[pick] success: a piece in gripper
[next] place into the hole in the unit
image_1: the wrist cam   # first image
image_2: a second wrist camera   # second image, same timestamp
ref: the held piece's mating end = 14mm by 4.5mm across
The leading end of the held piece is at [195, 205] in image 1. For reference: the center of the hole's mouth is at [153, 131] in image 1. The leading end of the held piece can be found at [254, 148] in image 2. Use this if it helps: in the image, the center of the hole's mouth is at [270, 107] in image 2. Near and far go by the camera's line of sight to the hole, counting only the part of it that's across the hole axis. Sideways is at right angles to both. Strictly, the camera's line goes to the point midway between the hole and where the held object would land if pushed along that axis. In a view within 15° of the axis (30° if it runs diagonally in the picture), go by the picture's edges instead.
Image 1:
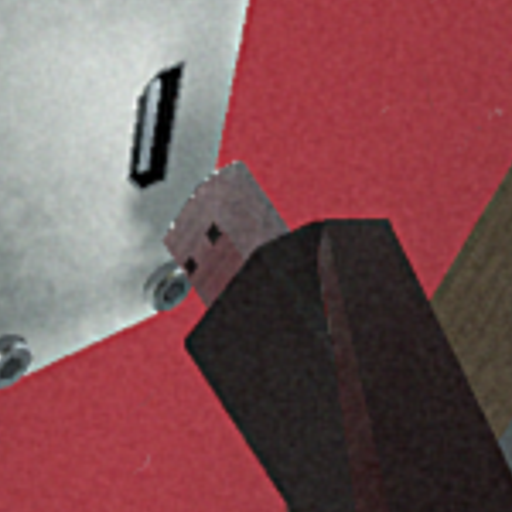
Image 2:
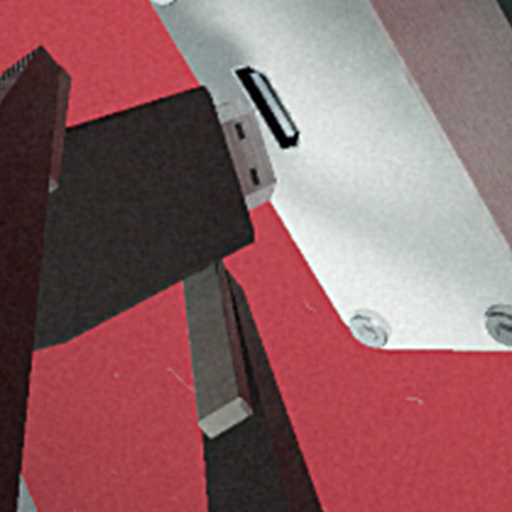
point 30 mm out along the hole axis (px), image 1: [358, 310]
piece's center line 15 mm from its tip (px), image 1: [282, 334]
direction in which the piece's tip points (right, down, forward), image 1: [-0.52, -0.83, 0.21]
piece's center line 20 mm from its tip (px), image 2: [153, 190]
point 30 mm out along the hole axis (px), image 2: [161, 238]
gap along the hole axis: 11.3 mm
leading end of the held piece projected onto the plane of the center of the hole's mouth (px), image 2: [290, 103]
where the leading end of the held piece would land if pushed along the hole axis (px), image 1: [124, 141]
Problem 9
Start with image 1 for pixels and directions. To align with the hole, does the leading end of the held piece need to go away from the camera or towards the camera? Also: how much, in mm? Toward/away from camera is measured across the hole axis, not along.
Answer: 2.6 mm away
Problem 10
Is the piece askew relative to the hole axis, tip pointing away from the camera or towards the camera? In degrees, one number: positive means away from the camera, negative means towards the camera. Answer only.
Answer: -16
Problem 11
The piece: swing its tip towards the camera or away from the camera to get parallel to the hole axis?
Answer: away
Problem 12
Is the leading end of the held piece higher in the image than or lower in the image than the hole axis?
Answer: lower
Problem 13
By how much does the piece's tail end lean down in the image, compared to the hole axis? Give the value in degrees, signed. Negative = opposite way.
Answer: +14
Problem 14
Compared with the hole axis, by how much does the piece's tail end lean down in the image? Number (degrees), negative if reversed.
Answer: +14
